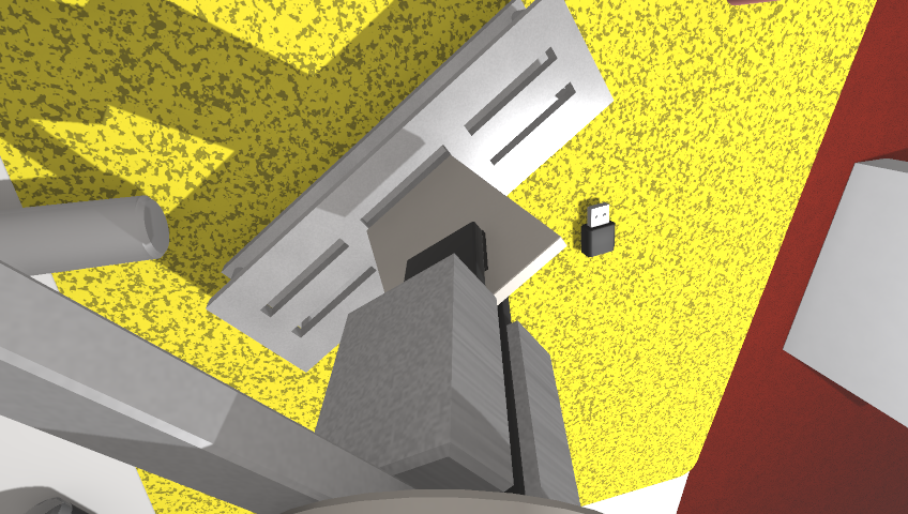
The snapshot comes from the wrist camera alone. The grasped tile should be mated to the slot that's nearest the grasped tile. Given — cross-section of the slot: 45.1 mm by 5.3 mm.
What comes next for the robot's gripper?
It's lined up and straight, so slide it straight in.
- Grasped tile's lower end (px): [410, 195]
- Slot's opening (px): [405, 187]
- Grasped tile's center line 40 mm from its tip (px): [437, 235]
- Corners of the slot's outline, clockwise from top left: [359, 219], [443, 144], [451, 154], [368, 228]
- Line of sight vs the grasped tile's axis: 20°
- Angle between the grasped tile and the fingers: 22°
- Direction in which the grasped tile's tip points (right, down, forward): [-0.29, -0.42, 0.86]
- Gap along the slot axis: 11 mm
